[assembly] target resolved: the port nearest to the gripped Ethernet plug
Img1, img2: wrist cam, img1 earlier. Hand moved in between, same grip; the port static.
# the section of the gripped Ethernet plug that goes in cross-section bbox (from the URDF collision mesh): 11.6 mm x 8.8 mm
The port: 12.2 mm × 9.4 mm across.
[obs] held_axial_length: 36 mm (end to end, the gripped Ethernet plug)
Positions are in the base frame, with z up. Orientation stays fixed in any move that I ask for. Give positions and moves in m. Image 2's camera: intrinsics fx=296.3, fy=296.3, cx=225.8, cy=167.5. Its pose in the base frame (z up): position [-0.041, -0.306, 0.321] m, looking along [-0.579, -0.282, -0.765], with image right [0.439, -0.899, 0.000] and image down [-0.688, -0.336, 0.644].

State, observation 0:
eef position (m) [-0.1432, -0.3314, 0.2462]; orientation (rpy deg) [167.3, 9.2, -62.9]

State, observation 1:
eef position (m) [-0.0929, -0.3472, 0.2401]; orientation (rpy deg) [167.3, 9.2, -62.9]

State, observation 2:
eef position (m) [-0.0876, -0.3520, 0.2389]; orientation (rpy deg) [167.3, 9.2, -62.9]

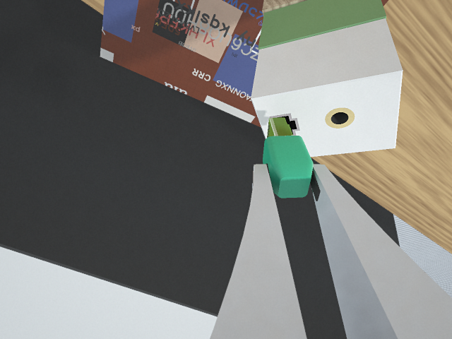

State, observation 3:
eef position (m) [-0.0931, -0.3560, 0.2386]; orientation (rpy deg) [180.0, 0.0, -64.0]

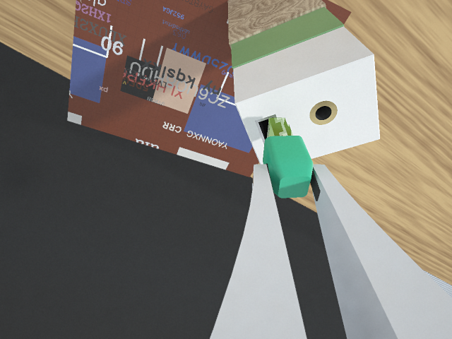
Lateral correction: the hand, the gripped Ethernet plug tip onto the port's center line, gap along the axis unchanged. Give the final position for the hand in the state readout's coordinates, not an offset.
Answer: [-0.0984, -0.3575, 0.2386]
